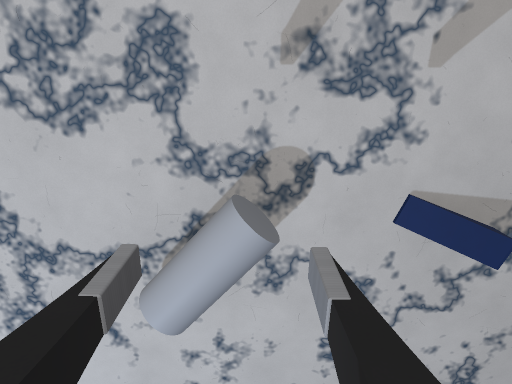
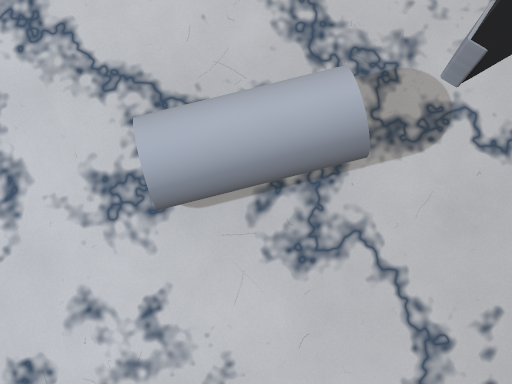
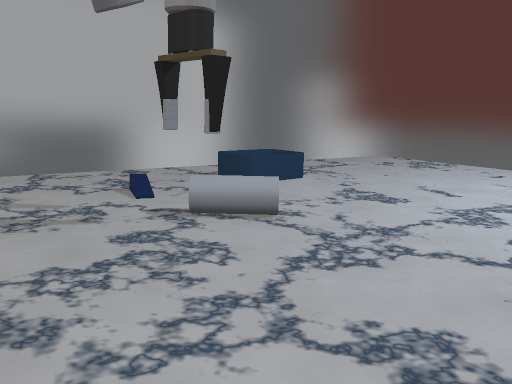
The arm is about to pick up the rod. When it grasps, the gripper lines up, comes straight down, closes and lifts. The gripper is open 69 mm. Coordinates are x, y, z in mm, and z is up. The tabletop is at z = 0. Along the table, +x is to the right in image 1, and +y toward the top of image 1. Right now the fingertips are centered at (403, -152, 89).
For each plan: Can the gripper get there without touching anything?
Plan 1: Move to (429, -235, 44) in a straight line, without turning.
Yes
